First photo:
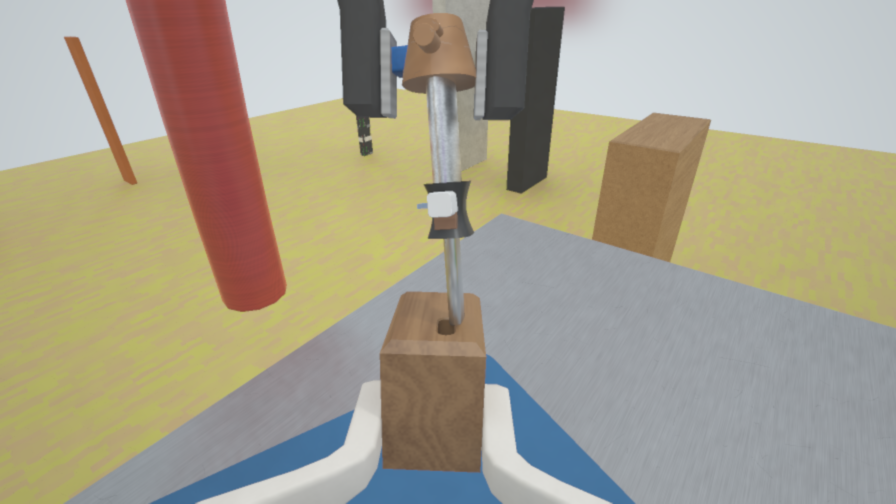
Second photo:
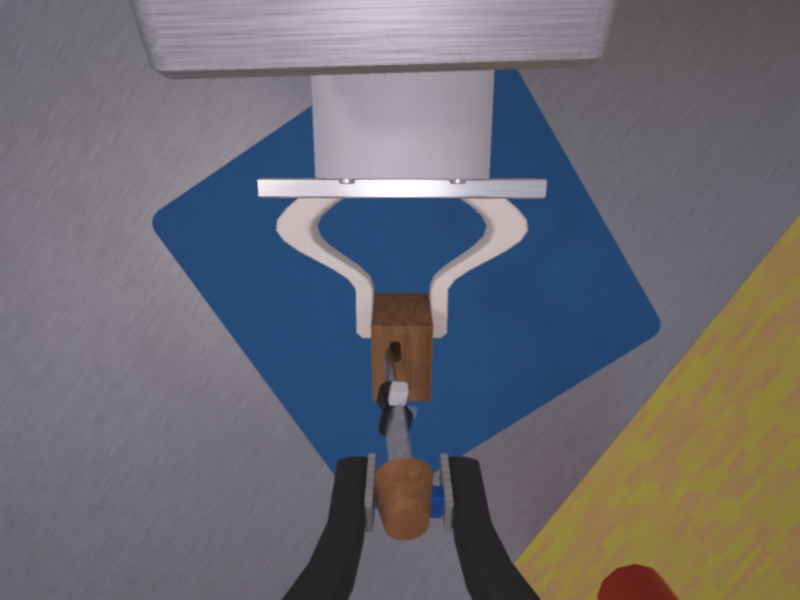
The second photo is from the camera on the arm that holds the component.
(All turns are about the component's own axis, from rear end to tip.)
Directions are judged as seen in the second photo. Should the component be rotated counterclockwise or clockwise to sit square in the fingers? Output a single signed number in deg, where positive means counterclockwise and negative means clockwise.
+10

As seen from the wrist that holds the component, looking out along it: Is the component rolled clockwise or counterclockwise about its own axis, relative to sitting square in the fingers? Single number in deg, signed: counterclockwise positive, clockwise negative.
-10
